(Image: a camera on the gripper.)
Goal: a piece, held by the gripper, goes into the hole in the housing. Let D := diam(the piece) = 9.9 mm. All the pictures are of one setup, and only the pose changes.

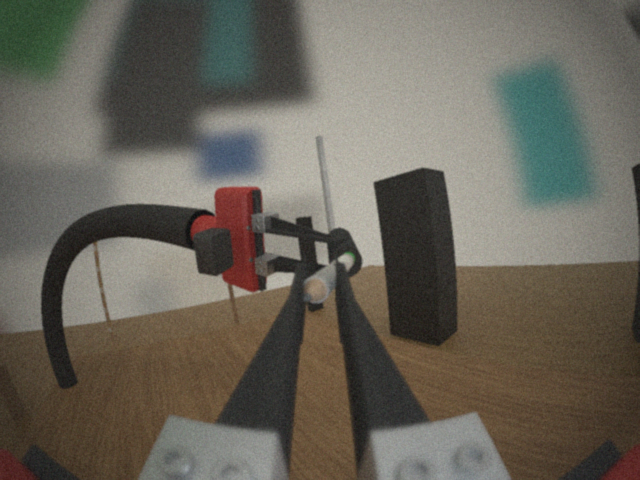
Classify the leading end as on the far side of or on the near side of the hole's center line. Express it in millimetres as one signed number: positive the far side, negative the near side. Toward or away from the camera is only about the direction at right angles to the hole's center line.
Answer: -8.2

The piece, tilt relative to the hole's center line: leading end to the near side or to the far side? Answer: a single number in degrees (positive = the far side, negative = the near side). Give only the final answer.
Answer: 16
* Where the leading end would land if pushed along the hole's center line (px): (346, 252)

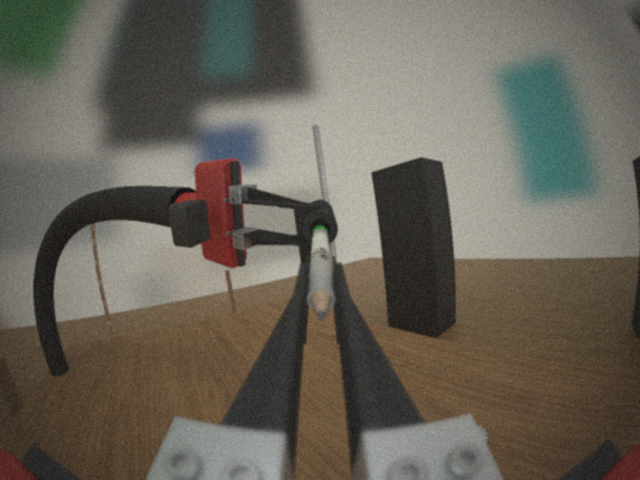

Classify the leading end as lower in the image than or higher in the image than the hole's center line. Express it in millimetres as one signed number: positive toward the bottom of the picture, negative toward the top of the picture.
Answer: 0.0

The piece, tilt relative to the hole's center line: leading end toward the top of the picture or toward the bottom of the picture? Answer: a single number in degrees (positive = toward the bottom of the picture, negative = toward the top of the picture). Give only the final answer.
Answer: 0
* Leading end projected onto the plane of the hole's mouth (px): (320, 229)

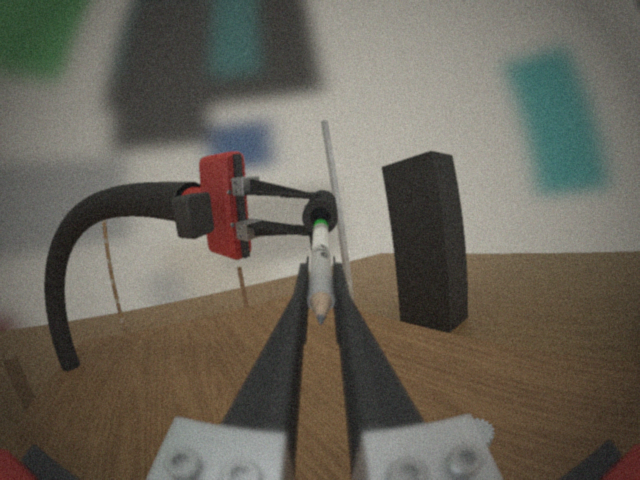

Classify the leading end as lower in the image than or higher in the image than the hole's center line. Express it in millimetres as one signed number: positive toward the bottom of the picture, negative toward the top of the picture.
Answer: 3.9

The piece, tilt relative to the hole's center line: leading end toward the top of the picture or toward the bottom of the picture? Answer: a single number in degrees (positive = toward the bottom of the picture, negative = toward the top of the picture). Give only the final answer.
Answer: -2
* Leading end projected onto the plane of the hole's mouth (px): (321, 222)

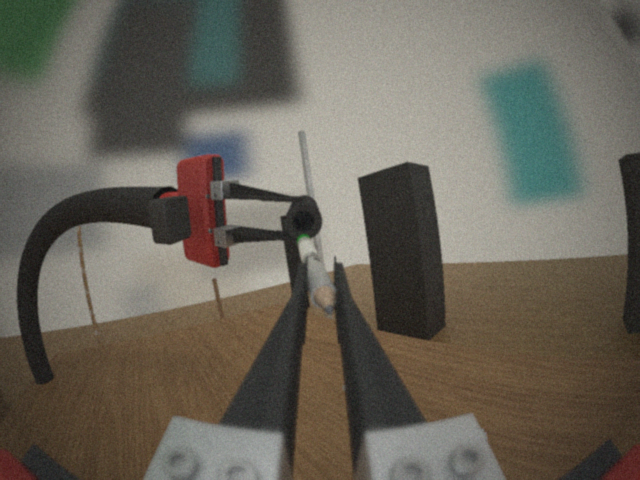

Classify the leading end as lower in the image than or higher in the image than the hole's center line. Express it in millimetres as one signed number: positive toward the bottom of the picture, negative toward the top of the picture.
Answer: 13.8

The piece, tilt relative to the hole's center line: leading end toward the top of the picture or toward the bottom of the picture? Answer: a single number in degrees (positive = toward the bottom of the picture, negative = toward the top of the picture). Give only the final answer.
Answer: 3
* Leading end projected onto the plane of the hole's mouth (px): (303, 240)

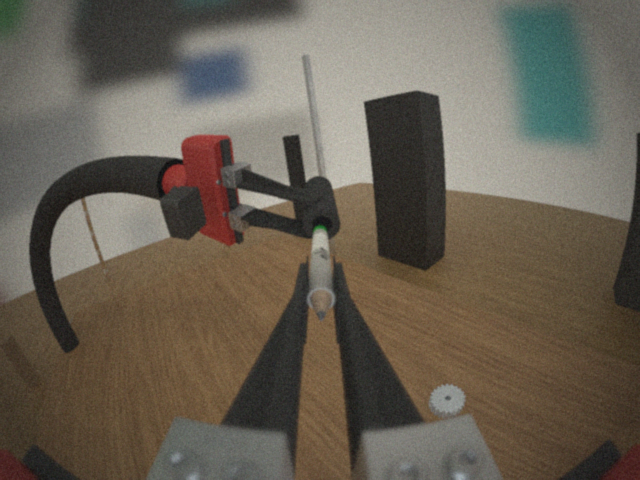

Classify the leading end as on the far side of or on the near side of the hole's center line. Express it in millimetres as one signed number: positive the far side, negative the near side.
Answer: 2.3

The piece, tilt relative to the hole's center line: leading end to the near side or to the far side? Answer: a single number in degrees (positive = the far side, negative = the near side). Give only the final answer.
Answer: 17
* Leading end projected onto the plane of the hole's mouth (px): (319, 228)

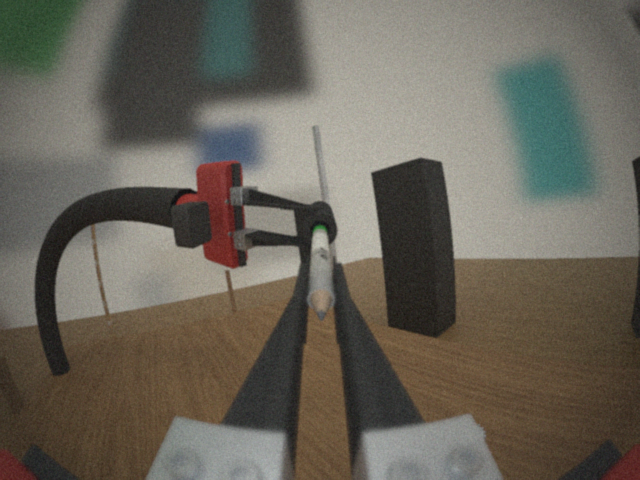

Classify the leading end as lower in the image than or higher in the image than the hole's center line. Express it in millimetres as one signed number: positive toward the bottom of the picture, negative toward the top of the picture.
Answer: -2.0

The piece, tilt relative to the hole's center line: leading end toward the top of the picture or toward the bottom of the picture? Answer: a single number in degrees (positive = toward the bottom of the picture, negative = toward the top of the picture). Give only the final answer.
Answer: 0
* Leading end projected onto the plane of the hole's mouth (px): (319, 228)

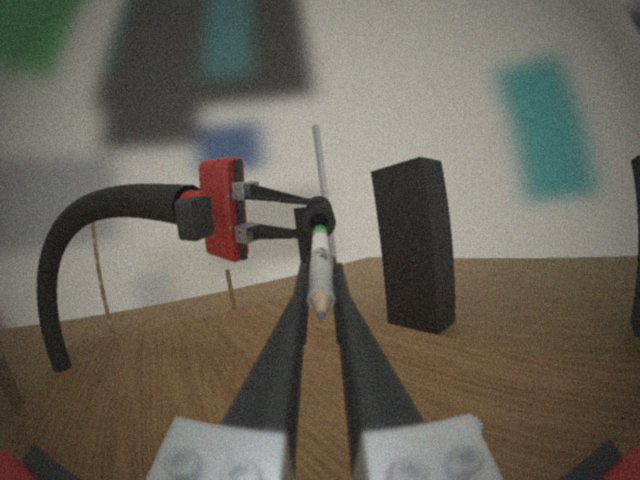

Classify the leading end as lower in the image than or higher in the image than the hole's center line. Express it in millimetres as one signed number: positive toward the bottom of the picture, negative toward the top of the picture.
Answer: 1.9

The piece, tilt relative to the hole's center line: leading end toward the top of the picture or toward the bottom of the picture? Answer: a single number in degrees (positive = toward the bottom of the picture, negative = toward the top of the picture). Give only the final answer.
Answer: 0
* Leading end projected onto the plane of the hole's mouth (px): (319, 225)

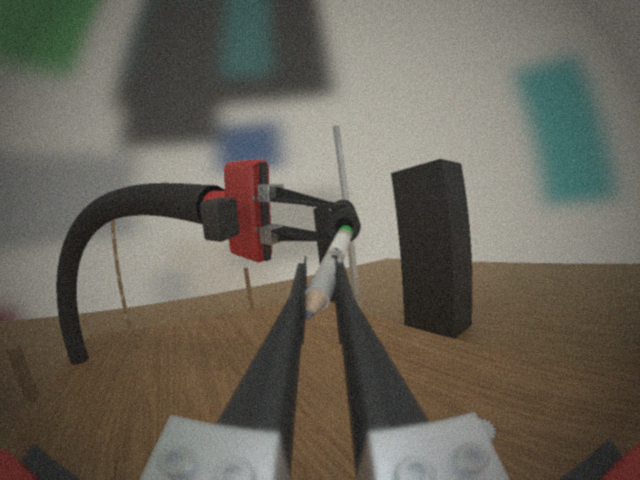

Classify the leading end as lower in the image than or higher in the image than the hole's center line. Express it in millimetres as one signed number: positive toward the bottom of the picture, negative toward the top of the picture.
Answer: -2.1
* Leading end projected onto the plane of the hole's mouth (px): (345, 224)
